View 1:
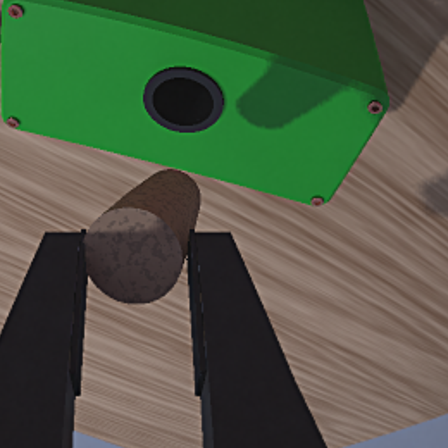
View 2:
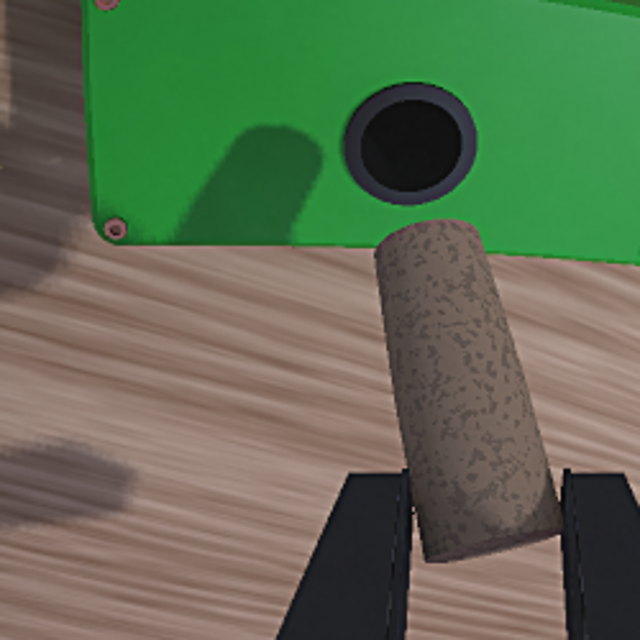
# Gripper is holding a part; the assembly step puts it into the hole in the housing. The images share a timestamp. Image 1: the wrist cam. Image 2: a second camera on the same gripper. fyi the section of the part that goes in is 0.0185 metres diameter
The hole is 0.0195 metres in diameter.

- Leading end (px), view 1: [171, 198]
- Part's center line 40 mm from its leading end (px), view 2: [486, 506]
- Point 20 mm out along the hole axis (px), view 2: [424, 190]
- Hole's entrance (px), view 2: [411, 146]
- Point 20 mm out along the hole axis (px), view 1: [174, 144]
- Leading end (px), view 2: [426, 246]
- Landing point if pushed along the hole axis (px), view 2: [400, 145]
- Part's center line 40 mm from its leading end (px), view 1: [137, 247]
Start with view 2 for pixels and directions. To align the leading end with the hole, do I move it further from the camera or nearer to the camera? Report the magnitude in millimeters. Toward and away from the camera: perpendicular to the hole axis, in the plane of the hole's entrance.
Further, 0.8 mm
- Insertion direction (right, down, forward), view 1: [0.18, -0.78, 0.60]
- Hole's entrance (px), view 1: [182, 102]
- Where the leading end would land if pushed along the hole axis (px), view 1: [189, 104]
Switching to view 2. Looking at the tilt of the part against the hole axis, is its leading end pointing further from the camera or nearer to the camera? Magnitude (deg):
Nearer, 33 degrees
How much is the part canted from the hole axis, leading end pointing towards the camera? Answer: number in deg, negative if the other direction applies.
33
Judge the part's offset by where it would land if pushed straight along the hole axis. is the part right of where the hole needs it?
no
